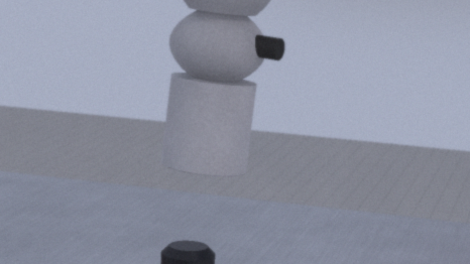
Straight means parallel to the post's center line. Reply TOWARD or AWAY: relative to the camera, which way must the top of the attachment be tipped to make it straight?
TOWARD
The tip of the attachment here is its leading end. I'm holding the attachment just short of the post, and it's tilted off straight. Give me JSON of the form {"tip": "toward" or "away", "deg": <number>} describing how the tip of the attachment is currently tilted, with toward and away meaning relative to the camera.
{"tip": "toward", "deg": 2.0}
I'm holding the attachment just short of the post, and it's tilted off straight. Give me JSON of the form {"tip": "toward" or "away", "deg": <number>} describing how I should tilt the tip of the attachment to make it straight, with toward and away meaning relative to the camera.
{"tip": "away", "deg": 2.0}
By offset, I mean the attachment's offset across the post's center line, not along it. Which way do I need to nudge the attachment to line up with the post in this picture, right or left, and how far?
Left, 2.7 mm
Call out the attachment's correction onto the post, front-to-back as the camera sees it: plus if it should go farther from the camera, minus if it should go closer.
-2.1 mm
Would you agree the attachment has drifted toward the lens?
No
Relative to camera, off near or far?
Far
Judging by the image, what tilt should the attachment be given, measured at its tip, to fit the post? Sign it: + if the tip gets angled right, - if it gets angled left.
4.1°
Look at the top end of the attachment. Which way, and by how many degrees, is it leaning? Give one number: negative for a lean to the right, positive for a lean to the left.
-4.1°
